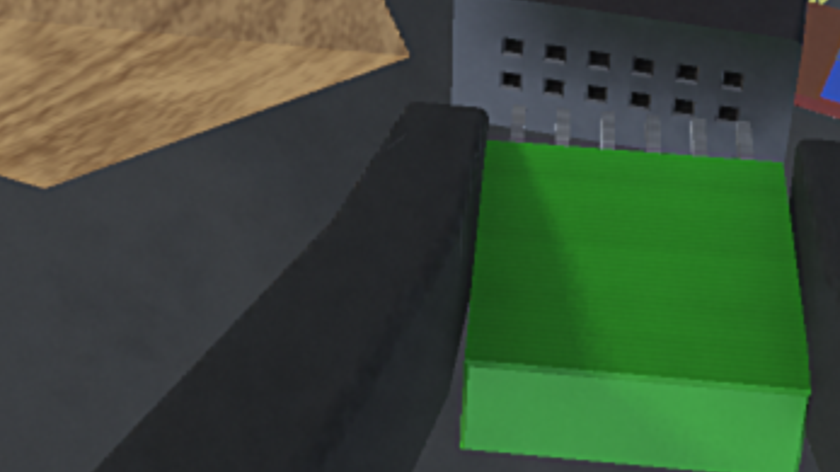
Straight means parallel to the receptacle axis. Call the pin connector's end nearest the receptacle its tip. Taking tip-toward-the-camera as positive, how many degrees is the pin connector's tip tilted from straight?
-5.1 degrees

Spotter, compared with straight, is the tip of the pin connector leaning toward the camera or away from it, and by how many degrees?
Away from the camera, 5.1°

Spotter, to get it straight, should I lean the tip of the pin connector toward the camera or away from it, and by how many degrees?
Toward the camera, 5.1°

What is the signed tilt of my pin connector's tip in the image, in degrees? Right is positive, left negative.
-7.8°

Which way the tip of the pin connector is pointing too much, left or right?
It points too much to the left.

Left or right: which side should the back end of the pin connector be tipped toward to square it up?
Left

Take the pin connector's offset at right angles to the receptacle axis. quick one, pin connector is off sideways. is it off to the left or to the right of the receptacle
to the right

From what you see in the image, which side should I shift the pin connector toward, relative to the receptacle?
The left

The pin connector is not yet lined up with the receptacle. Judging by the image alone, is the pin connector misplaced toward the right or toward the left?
Toward the right

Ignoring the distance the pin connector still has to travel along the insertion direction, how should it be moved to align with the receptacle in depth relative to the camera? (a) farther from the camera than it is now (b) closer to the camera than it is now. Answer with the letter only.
b

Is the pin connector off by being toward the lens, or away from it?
Away from the lens, 2.7 mm.
